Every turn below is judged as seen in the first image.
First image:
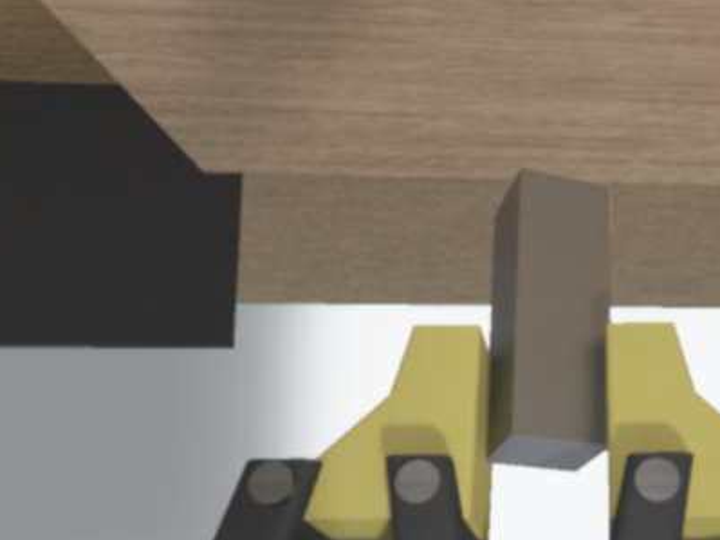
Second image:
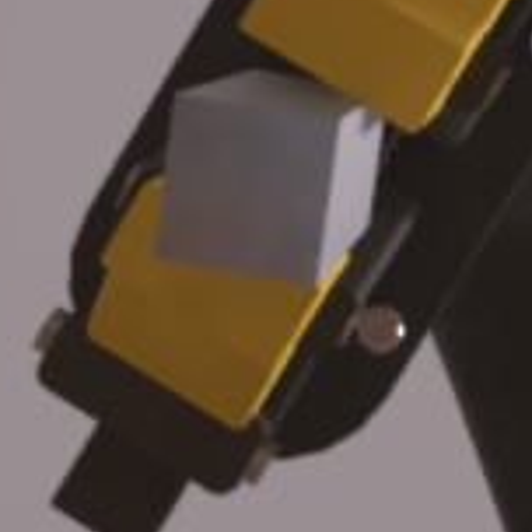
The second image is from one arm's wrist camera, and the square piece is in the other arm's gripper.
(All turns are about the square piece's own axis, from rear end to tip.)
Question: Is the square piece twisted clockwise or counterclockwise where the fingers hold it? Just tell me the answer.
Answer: clockwise
